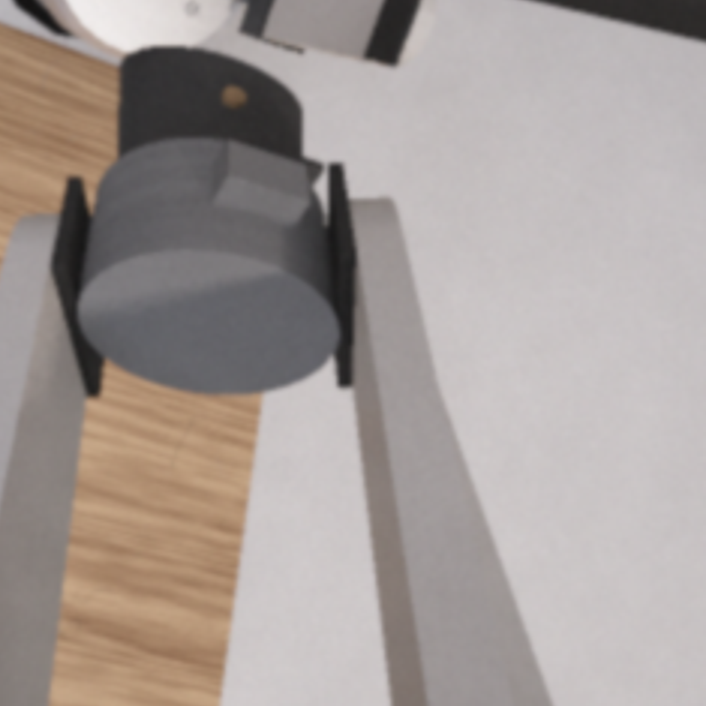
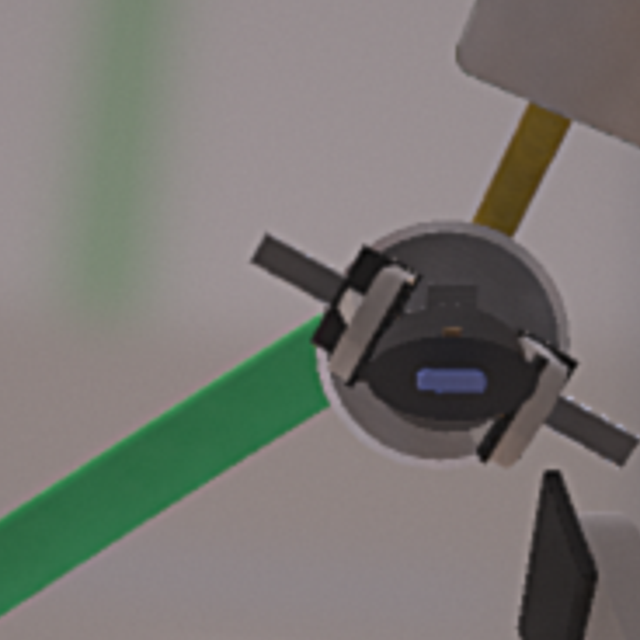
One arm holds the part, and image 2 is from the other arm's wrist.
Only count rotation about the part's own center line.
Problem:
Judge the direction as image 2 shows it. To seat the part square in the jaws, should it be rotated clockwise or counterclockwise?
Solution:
clockwise
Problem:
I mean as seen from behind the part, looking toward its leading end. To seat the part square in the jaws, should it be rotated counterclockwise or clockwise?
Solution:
counterclockwise
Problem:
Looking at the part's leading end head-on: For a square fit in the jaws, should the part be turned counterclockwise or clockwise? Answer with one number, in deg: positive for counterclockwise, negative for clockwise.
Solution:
-27.3
